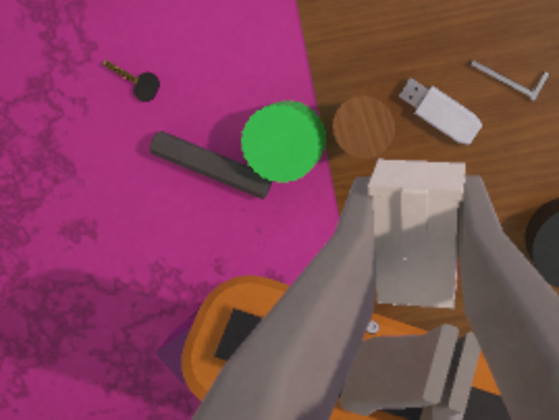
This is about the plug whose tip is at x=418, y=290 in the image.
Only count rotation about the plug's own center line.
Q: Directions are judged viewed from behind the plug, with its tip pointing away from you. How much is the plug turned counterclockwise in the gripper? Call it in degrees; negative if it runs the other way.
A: -7
